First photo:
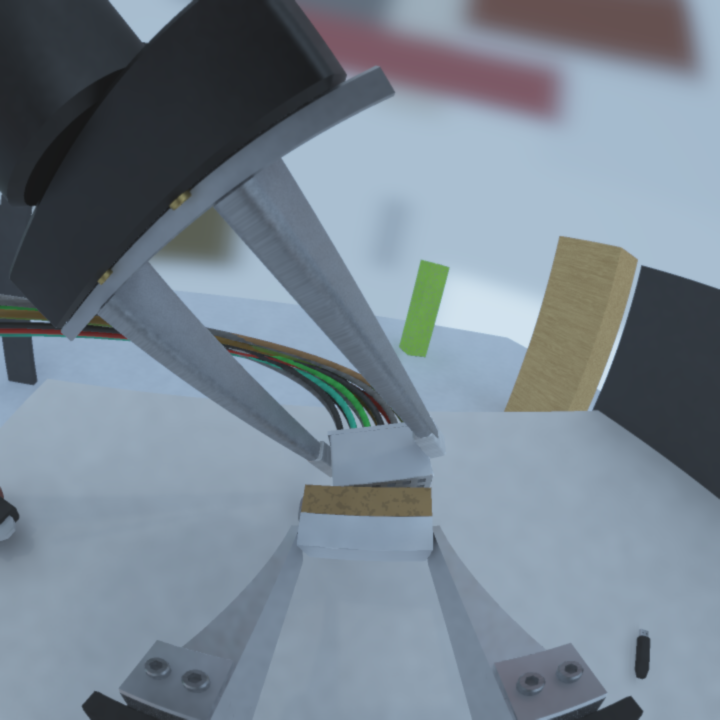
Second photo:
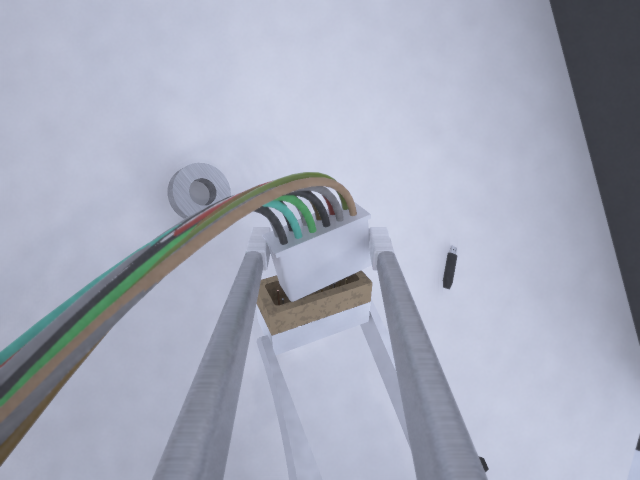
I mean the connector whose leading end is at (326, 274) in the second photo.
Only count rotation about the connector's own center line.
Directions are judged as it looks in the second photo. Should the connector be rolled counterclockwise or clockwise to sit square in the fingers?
Clockwise
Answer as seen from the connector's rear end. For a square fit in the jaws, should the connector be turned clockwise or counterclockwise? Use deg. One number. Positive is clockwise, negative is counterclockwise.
26
